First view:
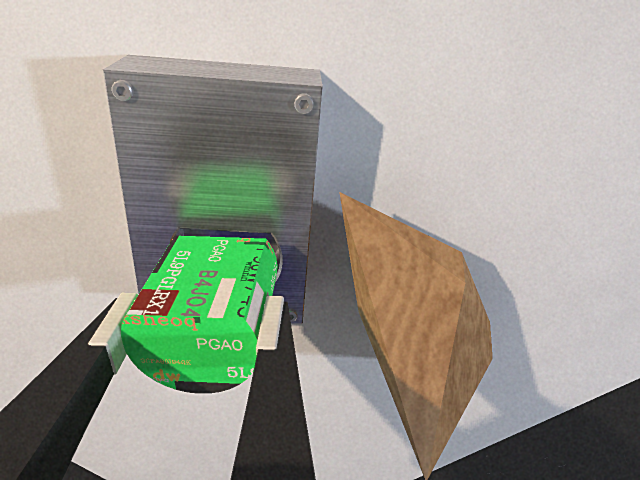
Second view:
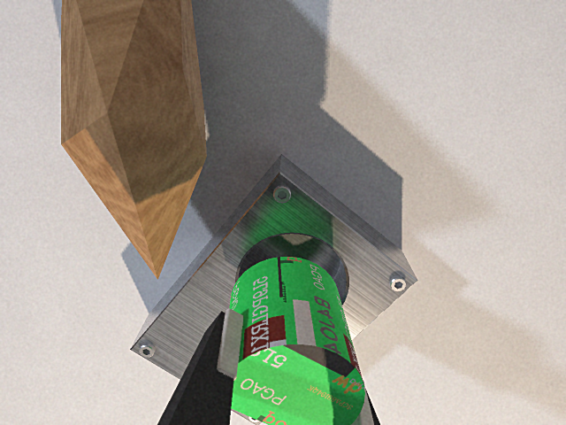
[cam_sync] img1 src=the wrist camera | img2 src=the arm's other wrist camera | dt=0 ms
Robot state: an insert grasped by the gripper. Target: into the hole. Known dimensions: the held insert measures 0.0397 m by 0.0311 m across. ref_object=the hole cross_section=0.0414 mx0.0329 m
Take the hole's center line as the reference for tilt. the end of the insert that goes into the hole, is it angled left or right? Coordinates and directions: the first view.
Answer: right
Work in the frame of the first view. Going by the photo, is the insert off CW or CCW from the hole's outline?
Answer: It's off 4° CCW.
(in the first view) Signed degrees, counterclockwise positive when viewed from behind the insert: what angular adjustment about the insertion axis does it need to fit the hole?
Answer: -4
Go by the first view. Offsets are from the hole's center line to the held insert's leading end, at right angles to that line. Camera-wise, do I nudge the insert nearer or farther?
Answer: farther
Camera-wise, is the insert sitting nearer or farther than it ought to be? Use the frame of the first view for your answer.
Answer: nearer
